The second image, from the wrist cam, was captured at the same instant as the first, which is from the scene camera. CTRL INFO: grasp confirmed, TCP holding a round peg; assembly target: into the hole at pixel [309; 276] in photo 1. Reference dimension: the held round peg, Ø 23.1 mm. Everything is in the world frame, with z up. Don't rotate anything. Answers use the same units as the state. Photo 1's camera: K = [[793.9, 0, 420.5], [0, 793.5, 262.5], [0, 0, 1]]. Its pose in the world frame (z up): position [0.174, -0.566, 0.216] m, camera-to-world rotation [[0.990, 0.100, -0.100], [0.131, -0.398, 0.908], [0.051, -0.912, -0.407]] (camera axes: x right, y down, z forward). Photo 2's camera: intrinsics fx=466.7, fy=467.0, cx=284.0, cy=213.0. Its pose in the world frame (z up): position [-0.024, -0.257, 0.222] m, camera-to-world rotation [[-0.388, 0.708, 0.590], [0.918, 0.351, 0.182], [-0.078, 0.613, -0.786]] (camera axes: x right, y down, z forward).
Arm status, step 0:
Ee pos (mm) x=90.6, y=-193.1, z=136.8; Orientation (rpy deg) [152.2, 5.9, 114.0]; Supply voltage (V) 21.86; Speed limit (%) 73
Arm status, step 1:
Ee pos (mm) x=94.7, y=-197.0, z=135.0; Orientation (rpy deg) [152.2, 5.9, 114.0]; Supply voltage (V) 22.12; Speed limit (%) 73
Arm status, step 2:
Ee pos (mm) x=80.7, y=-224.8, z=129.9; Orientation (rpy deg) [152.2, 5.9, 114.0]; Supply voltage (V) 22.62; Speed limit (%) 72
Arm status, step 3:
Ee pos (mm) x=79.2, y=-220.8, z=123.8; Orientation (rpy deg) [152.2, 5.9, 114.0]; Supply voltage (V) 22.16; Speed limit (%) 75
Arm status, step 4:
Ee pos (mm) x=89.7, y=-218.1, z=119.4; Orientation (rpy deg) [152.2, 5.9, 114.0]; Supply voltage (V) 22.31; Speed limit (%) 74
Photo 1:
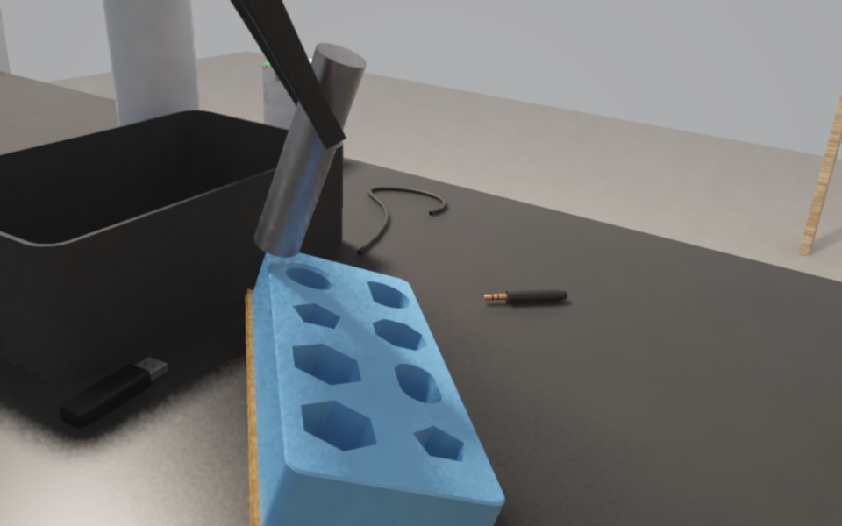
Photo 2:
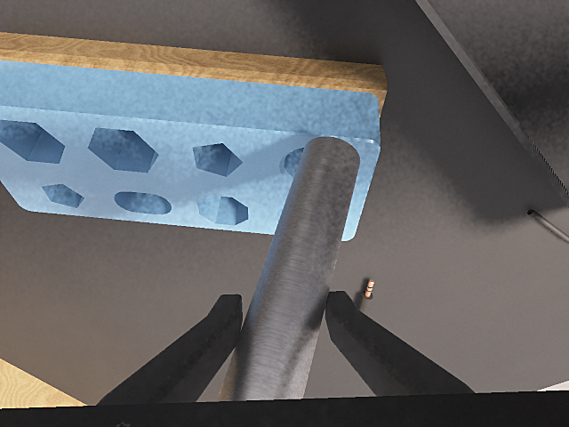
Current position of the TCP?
x=89.7, y=-218.1, z=119.4
